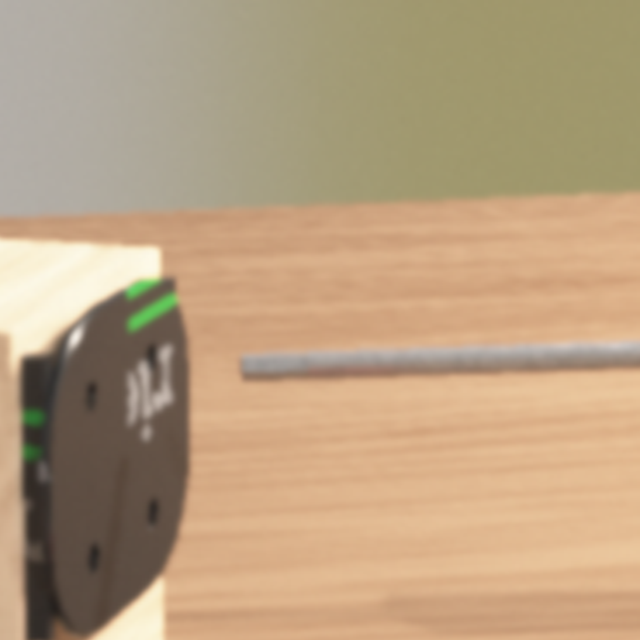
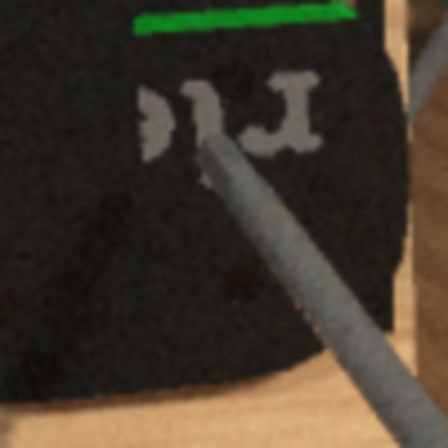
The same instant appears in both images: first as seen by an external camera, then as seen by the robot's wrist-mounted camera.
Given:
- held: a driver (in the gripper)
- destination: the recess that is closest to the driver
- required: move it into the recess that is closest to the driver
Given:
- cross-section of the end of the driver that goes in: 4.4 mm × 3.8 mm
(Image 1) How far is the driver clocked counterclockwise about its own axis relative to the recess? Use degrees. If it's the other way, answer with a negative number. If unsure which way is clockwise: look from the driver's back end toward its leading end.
+2.2
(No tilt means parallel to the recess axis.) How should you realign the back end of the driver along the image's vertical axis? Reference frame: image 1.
Tilt it down
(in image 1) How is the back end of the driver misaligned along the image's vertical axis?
Tilted up
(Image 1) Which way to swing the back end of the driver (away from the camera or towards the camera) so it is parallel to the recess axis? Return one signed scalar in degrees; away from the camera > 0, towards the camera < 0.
-15.3
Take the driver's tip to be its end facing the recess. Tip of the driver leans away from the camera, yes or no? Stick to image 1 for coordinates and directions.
No
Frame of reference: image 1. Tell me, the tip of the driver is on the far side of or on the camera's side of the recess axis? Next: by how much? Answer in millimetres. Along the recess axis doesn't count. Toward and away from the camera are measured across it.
camera's side, 1.8 mm
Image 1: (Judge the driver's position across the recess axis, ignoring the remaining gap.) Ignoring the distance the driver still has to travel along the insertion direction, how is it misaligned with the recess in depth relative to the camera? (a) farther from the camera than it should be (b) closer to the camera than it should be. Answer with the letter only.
b
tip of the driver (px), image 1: [241, 368]
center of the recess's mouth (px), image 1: [151, 357]
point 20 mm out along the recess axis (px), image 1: [277, 365]
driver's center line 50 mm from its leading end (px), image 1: [573, 357]
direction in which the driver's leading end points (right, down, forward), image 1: [-1.00, 0.03, -0.06]
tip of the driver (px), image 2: [214, 152]
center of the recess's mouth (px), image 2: [232, 80]
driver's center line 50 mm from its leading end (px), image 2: [394, 395]
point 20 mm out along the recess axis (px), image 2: [235, 172]
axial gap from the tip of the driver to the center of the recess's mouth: 15.0 mm
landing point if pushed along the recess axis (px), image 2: [213, 83]
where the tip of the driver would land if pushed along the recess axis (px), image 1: [146, 362]
